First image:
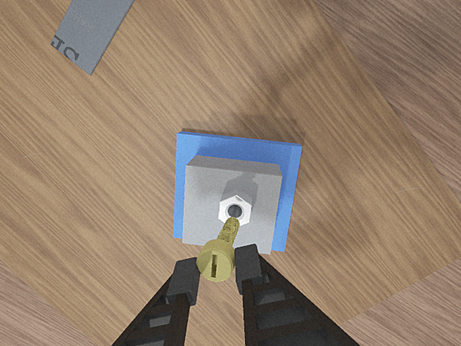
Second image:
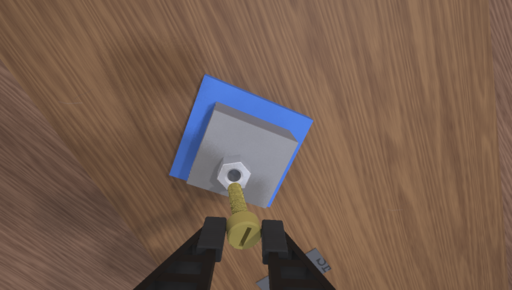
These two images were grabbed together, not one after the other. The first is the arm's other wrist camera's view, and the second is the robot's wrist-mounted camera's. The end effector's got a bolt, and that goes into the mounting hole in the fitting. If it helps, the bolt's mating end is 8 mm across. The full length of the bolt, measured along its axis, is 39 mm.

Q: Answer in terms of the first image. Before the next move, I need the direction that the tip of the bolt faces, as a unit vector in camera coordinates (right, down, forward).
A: [0.20, -0.26, 0.94]
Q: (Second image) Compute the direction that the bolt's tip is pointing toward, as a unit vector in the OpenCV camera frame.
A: [-0.19, -0.39, 0.90]
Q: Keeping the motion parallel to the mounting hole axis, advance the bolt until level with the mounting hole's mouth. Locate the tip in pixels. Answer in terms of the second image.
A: [234, 176]
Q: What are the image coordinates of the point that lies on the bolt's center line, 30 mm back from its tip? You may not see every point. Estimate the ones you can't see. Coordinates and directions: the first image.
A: [219, 254]
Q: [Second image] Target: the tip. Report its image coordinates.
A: [234, 188]
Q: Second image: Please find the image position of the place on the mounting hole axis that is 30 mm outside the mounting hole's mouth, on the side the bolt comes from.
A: [235, 204]
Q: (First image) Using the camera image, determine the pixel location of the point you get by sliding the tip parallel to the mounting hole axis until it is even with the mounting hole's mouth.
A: [234, 212]
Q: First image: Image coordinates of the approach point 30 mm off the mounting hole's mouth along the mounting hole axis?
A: [229, 239]
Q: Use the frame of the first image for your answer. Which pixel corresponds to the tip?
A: [232, 223]
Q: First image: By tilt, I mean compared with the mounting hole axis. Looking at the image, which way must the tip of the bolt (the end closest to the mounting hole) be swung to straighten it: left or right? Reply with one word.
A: left
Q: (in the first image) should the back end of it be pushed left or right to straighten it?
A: right
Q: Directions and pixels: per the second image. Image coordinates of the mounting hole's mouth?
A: [234, 176]
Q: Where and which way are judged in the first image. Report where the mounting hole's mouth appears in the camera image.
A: [234, 212]
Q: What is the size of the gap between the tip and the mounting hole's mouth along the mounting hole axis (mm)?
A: 14 mm
